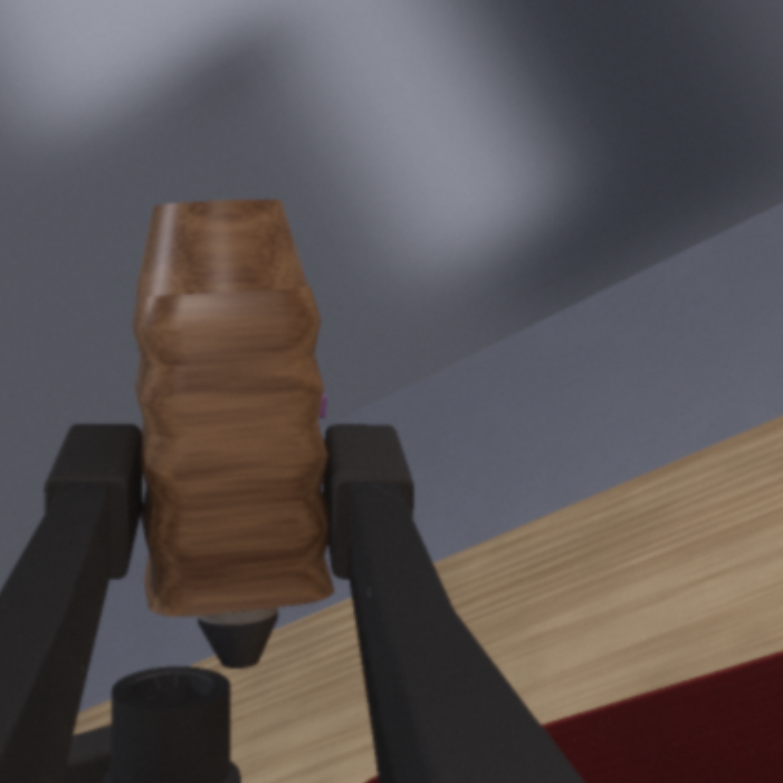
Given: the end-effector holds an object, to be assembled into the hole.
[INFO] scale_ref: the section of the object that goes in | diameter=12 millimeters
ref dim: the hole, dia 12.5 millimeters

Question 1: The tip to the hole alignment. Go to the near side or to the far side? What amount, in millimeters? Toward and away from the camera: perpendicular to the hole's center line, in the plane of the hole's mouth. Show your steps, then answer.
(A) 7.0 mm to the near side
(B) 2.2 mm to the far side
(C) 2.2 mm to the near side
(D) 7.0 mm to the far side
Tip at (240, 662), hole at (171, 686)
Gap along the axis ≈ 5.7 mm
Pushed straight in, it lands at (240, 701)
Its miss has a component of 17.3 px to the near side
Scale that way ≈ 2.46 px/mm
Offset = 17.3 / 2.46 = 7.0 mm
So: D
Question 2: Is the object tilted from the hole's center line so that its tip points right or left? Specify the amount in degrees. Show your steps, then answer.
Tip at (240, 662)
50 mm back along its center line: (223, 322)
If it were straight, that would be at (238, 322)
The difference has a component of 14.6 px left
At about 6.75 px/mm, that's 14.6 / 6.75 = 2.2 mm
Its back end leans asin(2.2 / 50) = 3° that way, so its tip points right
So: 3° right
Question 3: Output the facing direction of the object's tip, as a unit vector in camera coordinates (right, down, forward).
[0.05, 1.00, -0.02]
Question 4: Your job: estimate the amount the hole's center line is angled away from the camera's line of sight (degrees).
70
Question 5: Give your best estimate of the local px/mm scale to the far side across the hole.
2.4
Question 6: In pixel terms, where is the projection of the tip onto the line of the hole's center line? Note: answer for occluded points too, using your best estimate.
(171, 648)
